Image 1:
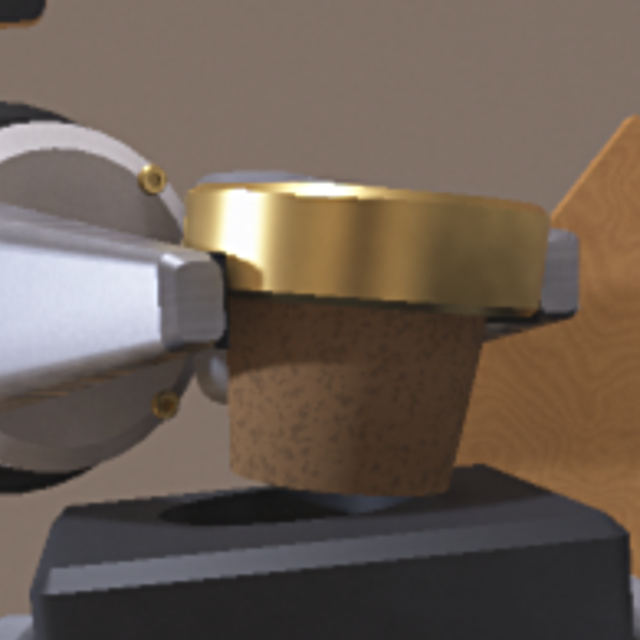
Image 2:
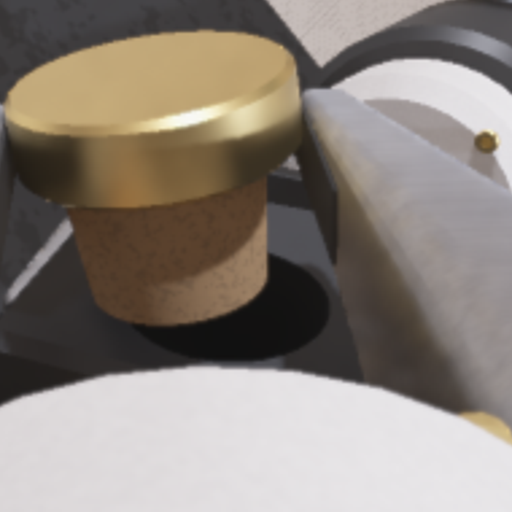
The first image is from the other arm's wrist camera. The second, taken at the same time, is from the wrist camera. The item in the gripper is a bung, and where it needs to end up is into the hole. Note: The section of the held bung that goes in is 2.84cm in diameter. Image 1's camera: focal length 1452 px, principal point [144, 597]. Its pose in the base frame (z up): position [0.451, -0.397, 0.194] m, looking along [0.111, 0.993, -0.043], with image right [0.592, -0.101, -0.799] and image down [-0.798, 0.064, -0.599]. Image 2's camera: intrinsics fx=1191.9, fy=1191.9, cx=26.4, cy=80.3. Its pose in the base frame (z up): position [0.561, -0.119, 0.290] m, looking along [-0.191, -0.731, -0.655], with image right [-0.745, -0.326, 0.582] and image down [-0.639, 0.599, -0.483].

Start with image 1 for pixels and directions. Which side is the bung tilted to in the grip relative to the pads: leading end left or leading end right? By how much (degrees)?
left, 6°
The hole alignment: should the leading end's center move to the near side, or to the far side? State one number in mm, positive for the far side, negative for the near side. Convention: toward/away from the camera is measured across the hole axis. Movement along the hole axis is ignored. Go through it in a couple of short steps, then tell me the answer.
Image 1: leading end at [338, 477], hole at [285, 503]
Image 2: leading end at [178, 280], hole at [224, 299]
Let g be the gap along the axis, d the offset away from image 1's camera, and s the offset to the right in image 1
s ≈ 6.3 mm
In image 1 it looks 2.4 mm out along the axis: 0.99 g + 0.14 d = 2.4
In image 2 it looks 2.4 mm out along the axis: 0.83 g - 0.51 d + 0.23 s = 2.4
Solving: g = 2.2 mm, d = 1.7 mm
So: -1.7
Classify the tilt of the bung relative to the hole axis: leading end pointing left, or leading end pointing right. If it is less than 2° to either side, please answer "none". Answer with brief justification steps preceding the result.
Leading end at [338, 477]
30 mm back along its center line: [365, 209]
If it were straight, that would be at [318, 211]
The difference has a component of 46.6 px right
At about 9.14 px/mm, that's 46.6 / 9.14 = 5.1 mm
Its rear end leans asin(5.1 / 30) = 10° that way, so its leading end points left
So: left
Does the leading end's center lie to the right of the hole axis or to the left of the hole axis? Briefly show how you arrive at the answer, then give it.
Leading end at [338, 477], hole at [285, 503]
Gap along the axis ≈ 2.2 mm
Pushed straight in, it lands at [340, 496]
Its miss has a component of 55.5 px right
Scale that way ≈ 8.76 px/mm
Offset = 55.5 / 8.76 = 6.3 mm
So: right
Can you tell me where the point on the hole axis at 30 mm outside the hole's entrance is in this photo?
[263, 237]
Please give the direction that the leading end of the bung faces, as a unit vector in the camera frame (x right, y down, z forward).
[-0.07, 0.97, 0.23]
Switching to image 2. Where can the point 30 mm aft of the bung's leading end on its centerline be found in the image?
[147, 83]
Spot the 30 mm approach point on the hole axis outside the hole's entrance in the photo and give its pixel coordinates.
[228, 108]
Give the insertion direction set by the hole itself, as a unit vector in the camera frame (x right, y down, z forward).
[0.05, 0.92, 0.40]
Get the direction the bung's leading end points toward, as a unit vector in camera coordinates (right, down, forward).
[0.18, 0.94, 0.29]
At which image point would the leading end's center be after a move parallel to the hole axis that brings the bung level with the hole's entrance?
[178, 293]
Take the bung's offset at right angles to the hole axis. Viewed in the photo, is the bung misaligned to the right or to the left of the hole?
Left
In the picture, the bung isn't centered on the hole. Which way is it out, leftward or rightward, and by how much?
Leftward, 6.5 mm
